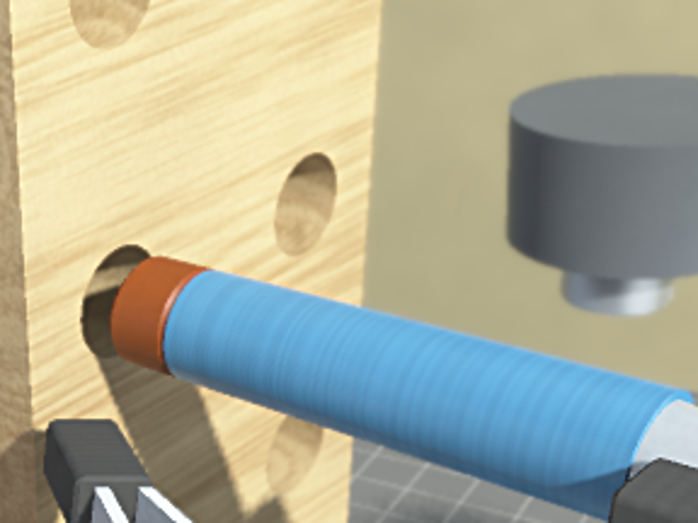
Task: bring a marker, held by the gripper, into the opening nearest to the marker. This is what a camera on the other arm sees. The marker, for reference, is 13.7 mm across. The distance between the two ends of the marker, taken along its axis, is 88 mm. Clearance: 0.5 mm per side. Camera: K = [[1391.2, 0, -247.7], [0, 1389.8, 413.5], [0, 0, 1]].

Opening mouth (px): (119, 301)
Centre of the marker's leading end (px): (141, 308)
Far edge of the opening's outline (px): (152, 311)
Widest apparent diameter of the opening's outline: 118 px
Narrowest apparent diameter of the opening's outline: 70 px
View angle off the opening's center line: 54 deg
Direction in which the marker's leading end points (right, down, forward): [-0.60, -0.30, 0.74]
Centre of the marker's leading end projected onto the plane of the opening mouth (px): (119, 301)
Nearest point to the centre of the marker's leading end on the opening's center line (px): (141, 308)
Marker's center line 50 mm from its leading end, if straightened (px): (557, 430)

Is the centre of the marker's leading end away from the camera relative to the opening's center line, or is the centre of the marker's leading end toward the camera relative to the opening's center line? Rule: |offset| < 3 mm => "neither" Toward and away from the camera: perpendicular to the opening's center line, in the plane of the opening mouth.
neither

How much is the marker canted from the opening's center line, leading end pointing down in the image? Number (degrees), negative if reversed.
0
